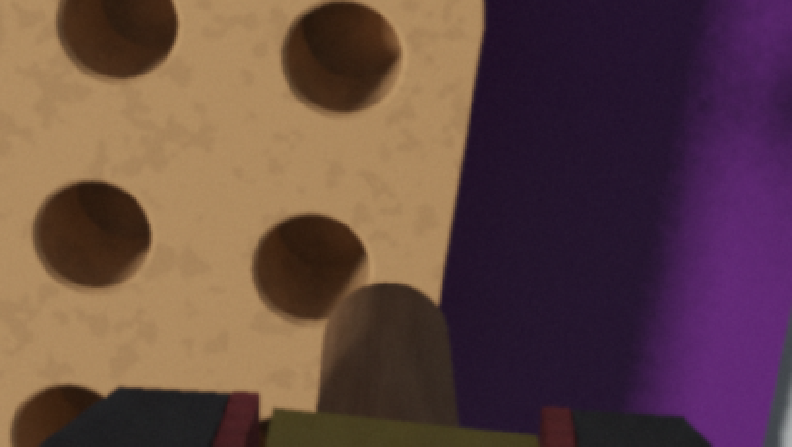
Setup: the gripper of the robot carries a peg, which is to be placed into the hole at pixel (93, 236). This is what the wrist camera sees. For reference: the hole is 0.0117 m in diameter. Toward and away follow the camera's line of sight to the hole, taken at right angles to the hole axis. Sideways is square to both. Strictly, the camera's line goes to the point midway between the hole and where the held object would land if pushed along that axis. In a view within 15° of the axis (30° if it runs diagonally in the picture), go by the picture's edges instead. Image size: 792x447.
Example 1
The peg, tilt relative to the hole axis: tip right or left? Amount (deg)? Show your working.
Tip at [386, 341]
10 mm back along its center line: [386, 404]
If it were straight, that would be at [377, 407]
The difference has a component of 7.3 px right
At about 12.35 px/mm, that's 7.3 / 12.35 = 0.6 mm
Its rear end leans asin(0.6 / 10) = 3° that way, so its tip points left
Answer: left, 3 degrees

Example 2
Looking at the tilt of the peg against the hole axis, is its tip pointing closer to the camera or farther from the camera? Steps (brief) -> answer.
If it were straight, the peg would be seen about 30° from end-on
It's seen about 28° from end-on
Its rear end leans 30 - 28 = 2° closer to the camera, so its tip points farther from the camera
Answer: farther
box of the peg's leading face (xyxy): [323, 282, 448, 401]
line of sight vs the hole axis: 30 degrees
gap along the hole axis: 15.5 mm
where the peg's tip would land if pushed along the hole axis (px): [397, 262]
